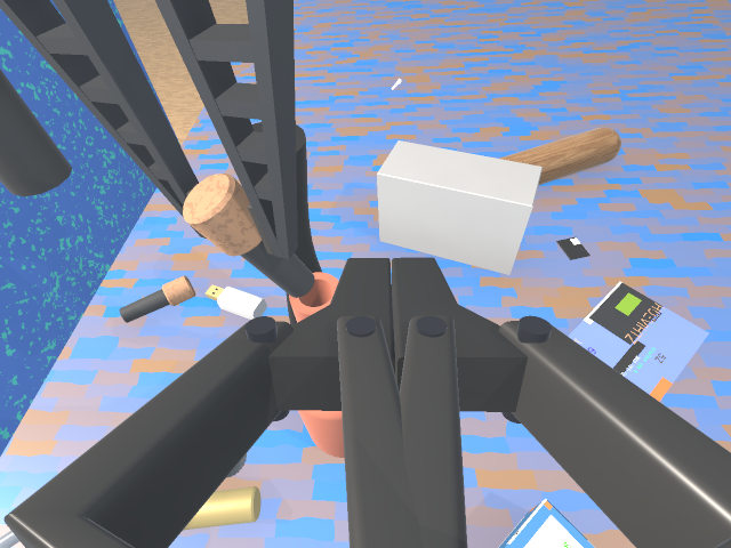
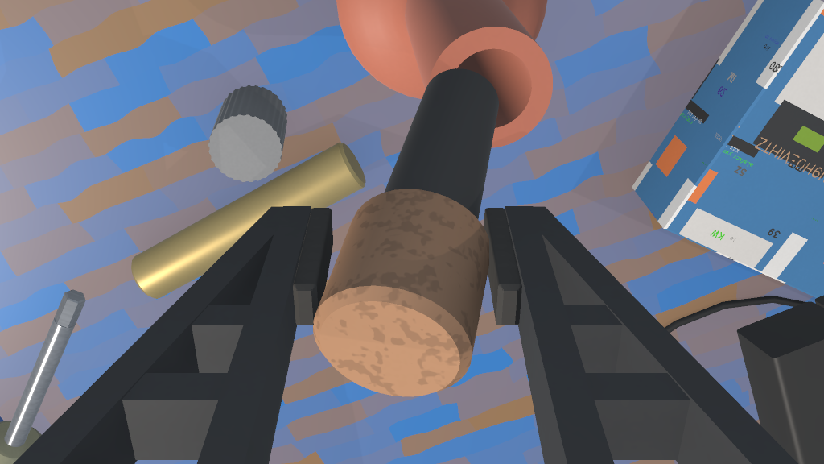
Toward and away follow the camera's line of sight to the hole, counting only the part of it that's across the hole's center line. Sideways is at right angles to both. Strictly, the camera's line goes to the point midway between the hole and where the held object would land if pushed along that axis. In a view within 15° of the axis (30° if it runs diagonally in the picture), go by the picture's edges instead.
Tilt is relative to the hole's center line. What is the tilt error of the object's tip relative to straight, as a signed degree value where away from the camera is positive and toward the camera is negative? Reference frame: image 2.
-5°
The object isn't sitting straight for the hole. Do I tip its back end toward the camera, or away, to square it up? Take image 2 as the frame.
Toward
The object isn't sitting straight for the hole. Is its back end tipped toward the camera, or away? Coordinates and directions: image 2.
Away
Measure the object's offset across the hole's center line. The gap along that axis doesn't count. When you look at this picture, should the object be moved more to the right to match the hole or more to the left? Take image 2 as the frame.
right
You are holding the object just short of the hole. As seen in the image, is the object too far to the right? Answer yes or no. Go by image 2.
No
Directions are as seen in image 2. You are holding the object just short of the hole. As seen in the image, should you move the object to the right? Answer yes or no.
Yes
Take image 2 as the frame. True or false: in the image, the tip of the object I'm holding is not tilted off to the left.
True
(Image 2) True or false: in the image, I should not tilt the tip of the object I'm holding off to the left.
False
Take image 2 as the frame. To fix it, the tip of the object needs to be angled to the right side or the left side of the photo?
It needs to be angled to the left side.
